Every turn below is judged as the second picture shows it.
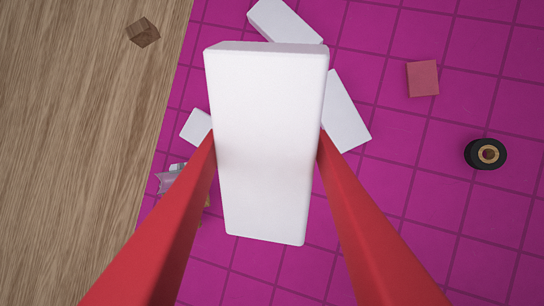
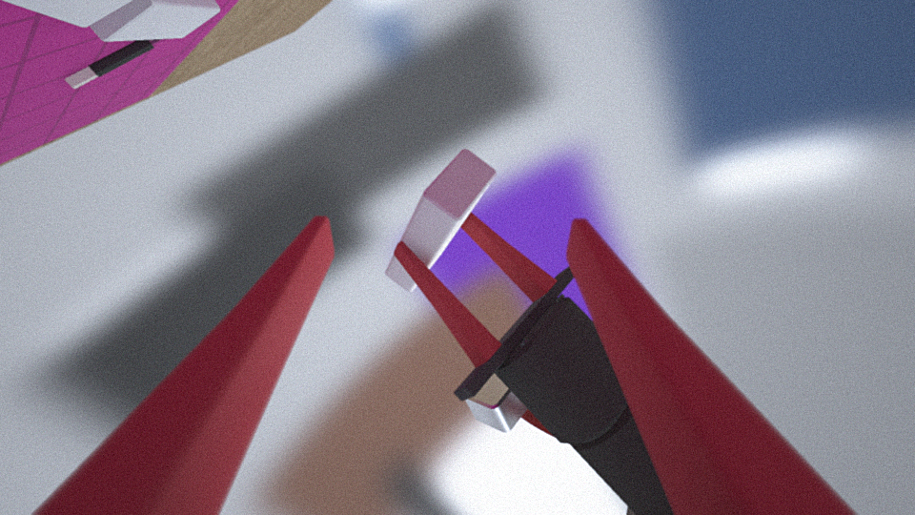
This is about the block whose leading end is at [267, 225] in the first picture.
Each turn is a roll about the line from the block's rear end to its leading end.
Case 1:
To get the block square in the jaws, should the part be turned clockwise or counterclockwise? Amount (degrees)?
11° clockwise
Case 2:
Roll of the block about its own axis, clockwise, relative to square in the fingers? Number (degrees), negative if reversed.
-11
